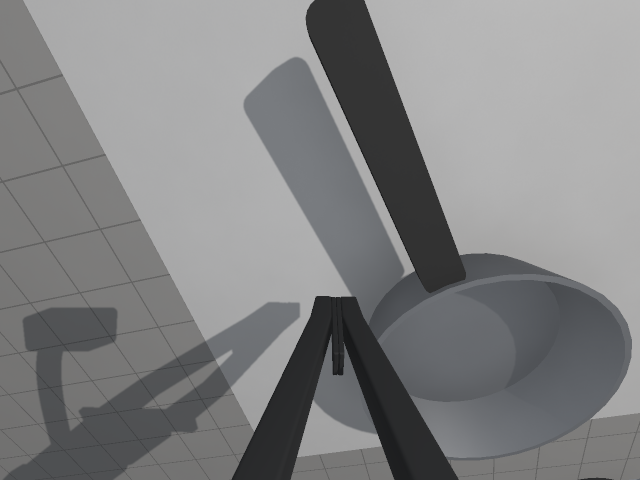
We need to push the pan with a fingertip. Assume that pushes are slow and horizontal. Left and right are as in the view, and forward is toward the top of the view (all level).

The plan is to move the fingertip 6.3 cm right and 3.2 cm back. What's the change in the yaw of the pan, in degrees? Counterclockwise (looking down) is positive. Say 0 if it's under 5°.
0

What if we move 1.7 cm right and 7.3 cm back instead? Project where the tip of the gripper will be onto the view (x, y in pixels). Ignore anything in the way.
(359, 397)

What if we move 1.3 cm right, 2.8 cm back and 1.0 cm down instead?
(354, 332)

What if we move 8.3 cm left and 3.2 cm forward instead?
(174, 252)

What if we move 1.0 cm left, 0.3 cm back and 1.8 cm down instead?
(318, 291)
